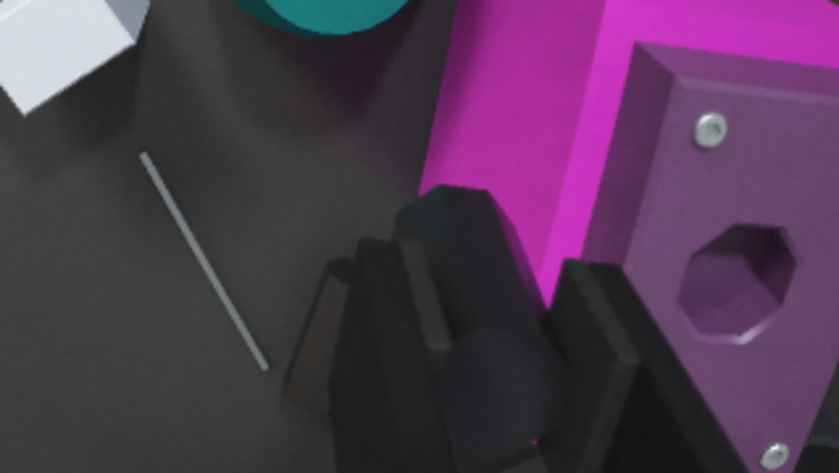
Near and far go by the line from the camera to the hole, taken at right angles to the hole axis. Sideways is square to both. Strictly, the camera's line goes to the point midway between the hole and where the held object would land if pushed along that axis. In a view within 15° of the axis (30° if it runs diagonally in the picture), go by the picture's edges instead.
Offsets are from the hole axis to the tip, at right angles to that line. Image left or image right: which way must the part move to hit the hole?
Image right
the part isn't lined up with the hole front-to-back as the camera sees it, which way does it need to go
back, away from the camera
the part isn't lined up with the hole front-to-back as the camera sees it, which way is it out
forward, toward the camera
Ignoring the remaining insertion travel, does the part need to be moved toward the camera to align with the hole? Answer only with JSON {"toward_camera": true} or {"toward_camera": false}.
{"toward_camera": false}
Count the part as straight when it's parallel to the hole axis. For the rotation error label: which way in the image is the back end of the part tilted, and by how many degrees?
Left, 2°
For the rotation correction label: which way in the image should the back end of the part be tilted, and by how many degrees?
Right, 2°
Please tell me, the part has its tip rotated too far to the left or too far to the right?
Too far to the right.
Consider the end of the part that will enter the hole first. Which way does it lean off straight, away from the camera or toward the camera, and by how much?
Away from the camera, 2°
